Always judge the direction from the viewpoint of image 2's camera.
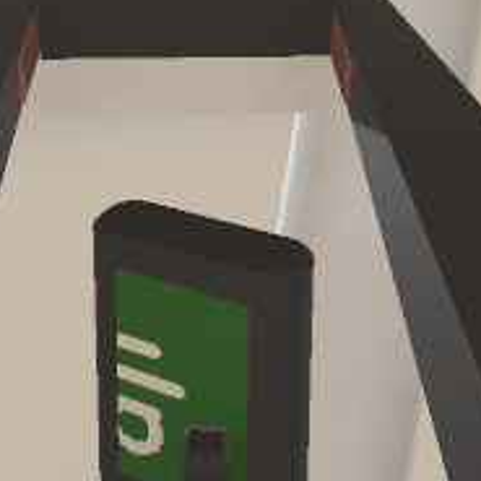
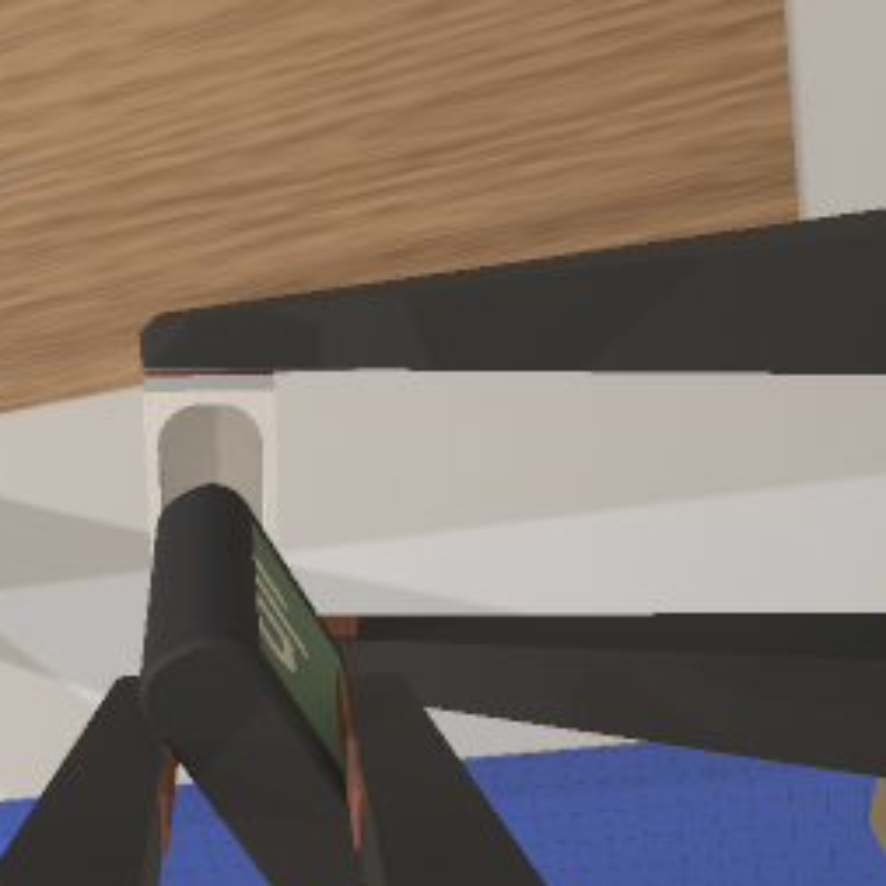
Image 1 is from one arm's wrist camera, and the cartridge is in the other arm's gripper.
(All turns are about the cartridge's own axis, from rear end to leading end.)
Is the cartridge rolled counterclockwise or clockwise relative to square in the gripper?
Counterclockwise

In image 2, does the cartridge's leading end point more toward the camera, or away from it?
Away

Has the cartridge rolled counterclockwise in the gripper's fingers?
Yes
